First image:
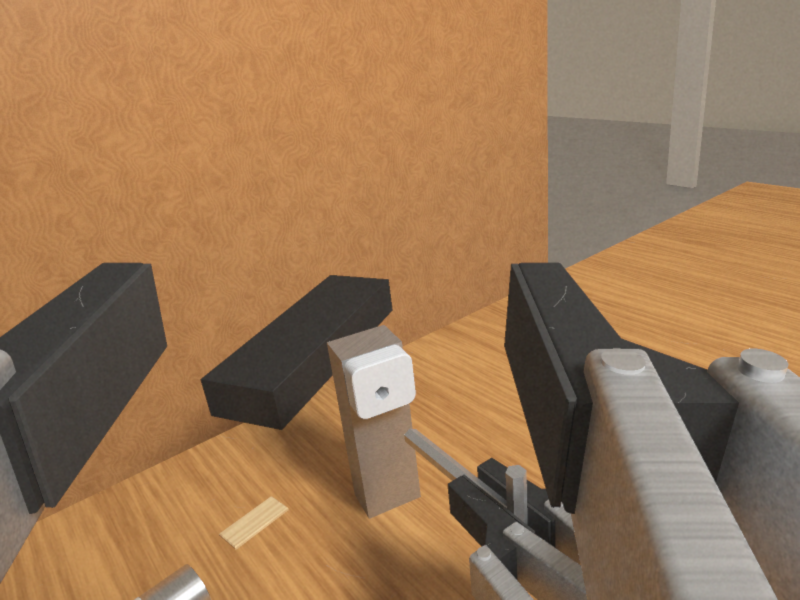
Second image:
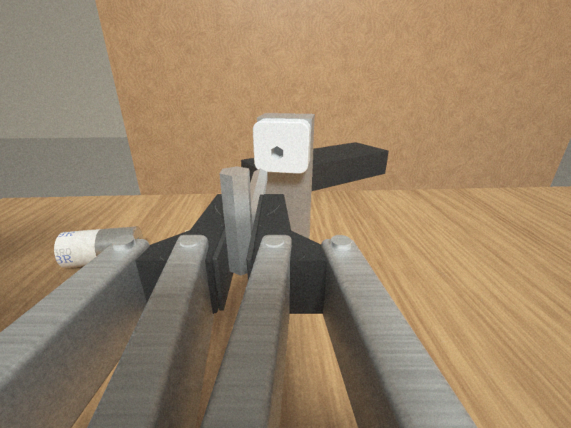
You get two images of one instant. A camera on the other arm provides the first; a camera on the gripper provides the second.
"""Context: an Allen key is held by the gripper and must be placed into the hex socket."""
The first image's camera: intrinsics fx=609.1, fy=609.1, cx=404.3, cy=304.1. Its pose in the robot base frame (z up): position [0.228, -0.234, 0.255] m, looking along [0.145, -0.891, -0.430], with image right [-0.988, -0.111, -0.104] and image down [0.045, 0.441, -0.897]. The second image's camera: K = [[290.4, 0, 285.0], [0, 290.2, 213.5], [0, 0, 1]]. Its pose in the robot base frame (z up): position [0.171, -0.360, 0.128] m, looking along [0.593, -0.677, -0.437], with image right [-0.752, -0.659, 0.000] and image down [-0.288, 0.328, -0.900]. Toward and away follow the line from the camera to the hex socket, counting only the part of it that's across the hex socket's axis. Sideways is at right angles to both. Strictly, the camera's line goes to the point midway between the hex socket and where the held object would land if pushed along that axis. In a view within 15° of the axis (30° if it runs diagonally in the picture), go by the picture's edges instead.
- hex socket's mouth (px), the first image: [382, 393]
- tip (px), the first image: [409, 434]
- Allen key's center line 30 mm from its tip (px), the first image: [451, 468]
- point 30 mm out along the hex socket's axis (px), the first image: [408, 424]
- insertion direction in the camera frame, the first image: [-0.43, -0.35, 0.83]
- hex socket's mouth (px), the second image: [277, 153]
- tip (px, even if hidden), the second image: [260, 175]
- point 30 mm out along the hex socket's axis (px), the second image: [265, 168]
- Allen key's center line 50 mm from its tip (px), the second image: [249, 224]
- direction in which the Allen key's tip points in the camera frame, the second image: [0.00, -0.44, 0.90]
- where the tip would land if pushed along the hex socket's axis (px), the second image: [274, 157]
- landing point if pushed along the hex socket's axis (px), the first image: [380, 398]
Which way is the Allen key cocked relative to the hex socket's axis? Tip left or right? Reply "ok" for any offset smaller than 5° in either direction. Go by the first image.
left
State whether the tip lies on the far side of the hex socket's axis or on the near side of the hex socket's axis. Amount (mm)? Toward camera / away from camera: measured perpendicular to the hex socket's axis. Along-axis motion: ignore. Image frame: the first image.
far side, 1.6 mm
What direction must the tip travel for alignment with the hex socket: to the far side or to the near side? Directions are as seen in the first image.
near side
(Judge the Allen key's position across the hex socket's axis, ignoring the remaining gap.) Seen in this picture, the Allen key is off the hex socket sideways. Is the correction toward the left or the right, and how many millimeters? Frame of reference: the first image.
Toward the right, 2.3 mm
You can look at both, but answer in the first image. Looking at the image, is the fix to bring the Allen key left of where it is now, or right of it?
The fix is to bring it right.
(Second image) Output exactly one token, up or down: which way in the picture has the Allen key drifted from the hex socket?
down
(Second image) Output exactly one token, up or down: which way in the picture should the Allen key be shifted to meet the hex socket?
up
